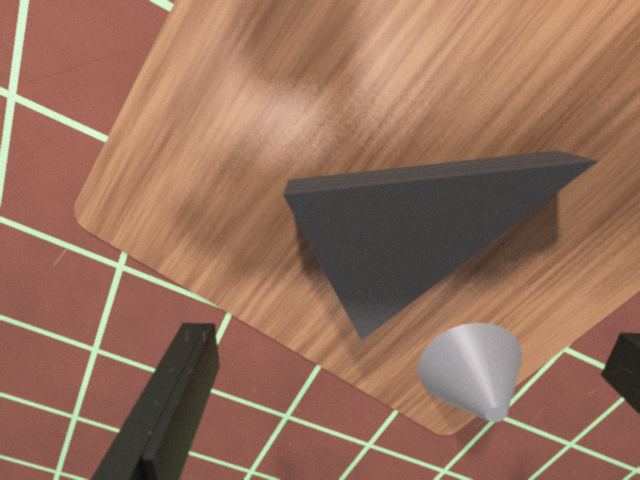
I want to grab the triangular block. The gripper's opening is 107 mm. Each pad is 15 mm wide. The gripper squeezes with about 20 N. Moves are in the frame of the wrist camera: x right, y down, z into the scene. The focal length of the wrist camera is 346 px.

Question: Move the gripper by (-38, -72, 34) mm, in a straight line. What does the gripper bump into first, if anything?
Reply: The triangular block

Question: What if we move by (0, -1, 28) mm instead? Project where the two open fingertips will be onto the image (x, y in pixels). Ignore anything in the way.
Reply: (241, 318) and (543, 325)

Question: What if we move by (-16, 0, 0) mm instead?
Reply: (157, 345) and (548, 353)
